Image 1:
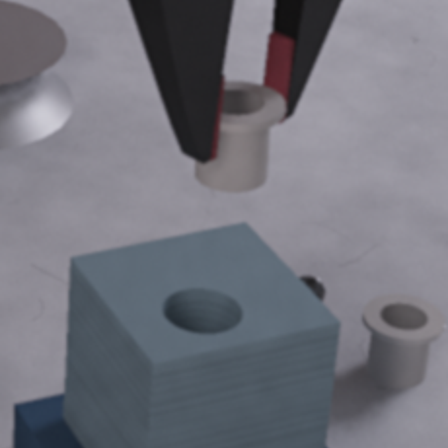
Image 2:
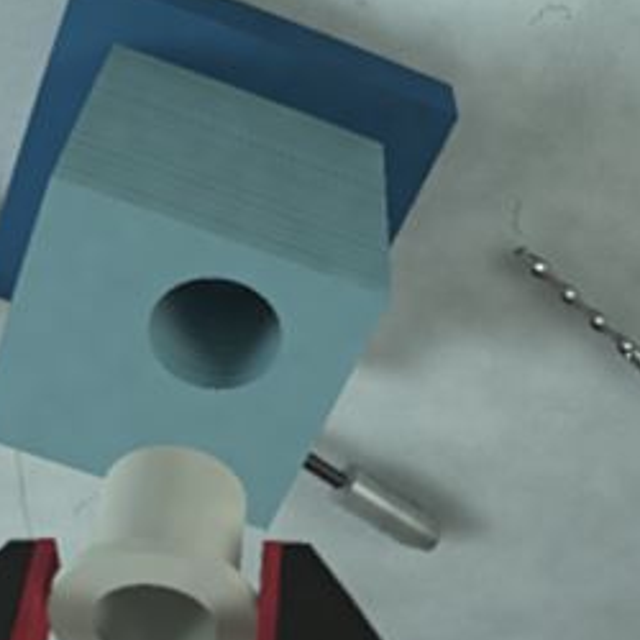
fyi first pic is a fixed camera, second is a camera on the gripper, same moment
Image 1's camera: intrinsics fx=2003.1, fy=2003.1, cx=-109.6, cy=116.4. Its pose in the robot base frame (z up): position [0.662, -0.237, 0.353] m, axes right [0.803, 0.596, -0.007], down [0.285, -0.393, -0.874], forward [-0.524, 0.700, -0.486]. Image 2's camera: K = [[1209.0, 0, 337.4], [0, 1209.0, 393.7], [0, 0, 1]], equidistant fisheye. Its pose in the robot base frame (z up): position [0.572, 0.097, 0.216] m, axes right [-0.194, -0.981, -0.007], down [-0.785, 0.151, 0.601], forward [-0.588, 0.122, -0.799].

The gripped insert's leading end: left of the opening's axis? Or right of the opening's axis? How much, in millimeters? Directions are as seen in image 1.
right, 4 mm
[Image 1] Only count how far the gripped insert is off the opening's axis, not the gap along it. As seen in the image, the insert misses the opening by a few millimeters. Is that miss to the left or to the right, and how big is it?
To the right, 4 mm
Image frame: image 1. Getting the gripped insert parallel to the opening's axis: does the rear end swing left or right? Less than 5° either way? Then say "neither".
neither
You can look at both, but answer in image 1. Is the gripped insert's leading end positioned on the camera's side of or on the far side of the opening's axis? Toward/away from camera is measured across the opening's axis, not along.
camera's side
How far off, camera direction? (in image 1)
2 mm too close to the camera.
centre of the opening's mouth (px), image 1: (202, 310)
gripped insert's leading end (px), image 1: (230, 175)
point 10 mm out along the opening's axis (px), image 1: (205, 276)
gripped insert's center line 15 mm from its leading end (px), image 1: (234, 118)
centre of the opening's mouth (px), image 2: (214, 335)
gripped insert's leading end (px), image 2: (174, 499)
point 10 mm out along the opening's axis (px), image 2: (208, 376)
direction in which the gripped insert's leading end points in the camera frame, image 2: [0.02, -0.63, 0.77]
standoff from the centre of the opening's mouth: 40 mm
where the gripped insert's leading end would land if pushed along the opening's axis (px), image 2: (206, 310)
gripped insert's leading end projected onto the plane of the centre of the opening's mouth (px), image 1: (218, 316)
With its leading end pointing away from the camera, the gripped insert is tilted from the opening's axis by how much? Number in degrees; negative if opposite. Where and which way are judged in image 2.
-2
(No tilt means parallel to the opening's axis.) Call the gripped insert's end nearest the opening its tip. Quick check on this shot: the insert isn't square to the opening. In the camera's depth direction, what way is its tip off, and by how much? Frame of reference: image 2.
Toward the camera, 2°
